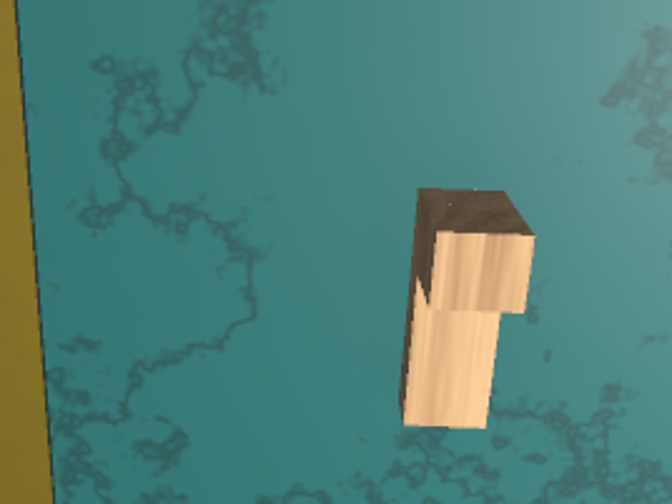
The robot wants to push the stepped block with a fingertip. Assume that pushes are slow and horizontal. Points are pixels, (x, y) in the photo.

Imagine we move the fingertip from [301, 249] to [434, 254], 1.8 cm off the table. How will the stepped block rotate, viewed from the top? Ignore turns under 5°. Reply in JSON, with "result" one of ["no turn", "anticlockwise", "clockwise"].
{"result": "clockwise"}
